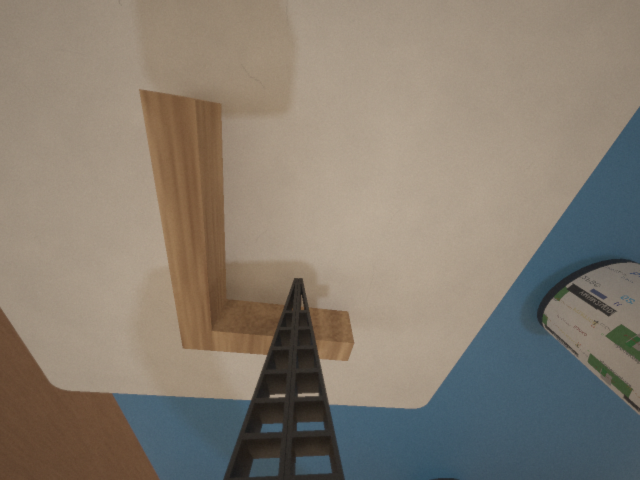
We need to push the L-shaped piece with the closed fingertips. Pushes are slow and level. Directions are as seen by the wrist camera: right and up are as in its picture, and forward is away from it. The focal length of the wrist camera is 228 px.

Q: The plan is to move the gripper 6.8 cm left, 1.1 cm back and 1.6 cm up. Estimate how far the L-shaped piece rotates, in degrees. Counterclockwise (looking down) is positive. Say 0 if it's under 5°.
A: 0
